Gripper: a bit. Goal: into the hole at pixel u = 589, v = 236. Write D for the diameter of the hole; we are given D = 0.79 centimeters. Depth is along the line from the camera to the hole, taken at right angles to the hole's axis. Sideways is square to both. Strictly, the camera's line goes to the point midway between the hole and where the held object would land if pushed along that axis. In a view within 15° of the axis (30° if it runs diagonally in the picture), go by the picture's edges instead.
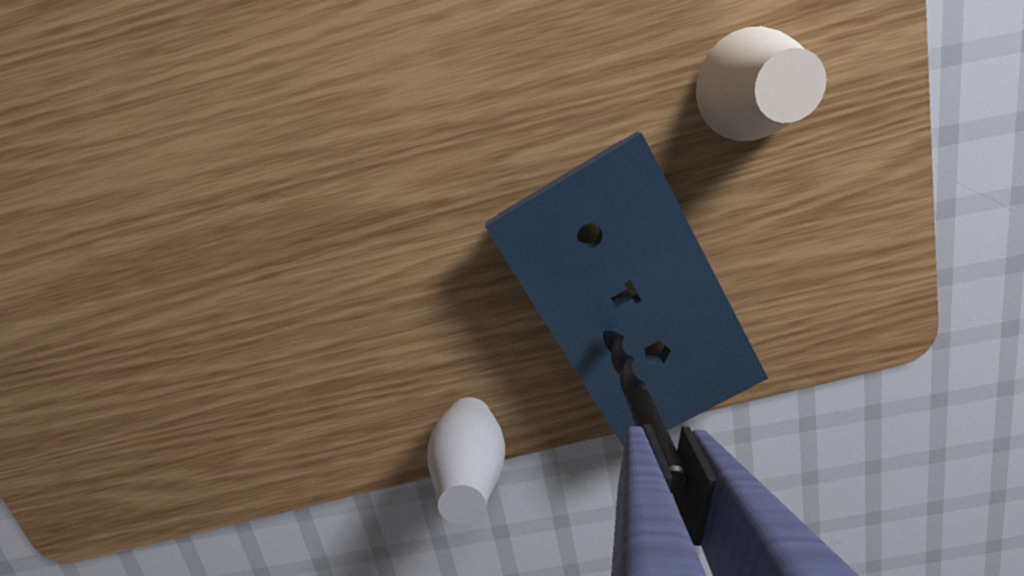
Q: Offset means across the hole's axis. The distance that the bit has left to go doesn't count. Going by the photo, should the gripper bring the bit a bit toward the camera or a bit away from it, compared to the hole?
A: A bit toward the camera, 31.7 mm.
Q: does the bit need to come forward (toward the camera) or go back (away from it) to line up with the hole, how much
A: forward, 31.7 mm
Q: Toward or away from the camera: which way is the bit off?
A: Away from the camera
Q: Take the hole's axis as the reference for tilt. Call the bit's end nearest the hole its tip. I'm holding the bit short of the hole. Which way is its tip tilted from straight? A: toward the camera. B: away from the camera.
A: B
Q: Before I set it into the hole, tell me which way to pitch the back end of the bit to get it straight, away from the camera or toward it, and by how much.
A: Away from the camera by 2°
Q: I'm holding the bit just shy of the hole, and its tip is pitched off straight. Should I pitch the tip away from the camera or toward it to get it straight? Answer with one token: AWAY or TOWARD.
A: TOWARD
